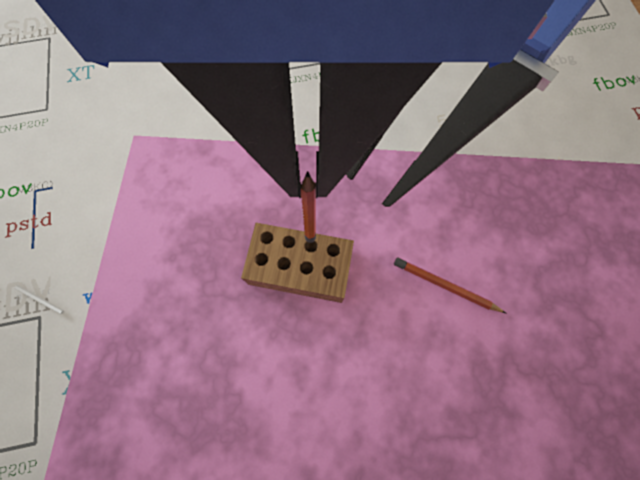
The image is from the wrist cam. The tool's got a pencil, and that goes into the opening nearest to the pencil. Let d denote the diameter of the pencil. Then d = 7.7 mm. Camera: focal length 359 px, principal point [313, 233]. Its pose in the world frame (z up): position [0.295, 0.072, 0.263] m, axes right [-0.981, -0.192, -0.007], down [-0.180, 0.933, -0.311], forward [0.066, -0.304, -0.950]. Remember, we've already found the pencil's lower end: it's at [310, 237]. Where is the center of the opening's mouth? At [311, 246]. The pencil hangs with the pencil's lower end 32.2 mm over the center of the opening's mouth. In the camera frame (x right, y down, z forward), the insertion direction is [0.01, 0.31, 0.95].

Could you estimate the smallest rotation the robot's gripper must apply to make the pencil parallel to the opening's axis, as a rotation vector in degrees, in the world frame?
[0, 0, 0]
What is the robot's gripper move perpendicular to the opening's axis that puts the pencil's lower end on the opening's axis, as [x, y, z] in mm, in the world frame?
[0.6, -3.2, 0.0]
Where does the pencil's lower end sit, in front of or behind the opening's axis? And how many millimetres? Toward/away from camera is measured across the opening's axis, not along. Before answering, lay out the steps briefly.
Lower end at [310, 237], opening at [311, 246]
Gap along the axis ≈ 32.2 mm
Pushed straight in, it lands at [311, 250]
Its miss has a component of 4.1 px toward the viewer
Scale that way ≈ 1.26 px/mm
Offset = 4.1 / 1.26 = 3.3 mm
So: In front, 3.3 mm
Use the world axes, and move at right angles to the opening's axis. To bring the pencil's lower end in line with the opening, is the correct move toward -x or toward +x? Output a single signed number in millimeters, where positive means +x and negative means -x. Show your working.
Move to the right ≈ 0.2 mm, along [-0.97, -0.24, 0.00]
Move away from the viewer ≈ 3.3 mm, along [0.24, -0.97, 0.00]
x: 0.2 × -0.97 + 3.3 × 0.24 = 0.6 mm
So: +0.6
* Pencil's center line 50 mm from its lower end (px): [309, 210]
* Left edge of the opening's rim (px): [304, 246]
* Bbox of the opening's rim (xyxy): [304, 239, 317, 252]
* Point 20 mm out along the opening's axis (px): [310, 238]
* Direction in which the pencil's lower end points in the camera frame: [0.00, 0.31, 0.95]
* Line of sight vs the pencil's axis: 17°
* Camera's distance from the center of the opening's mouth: 27.6 cm
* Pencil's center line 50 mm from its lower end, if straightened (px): [309, 210]
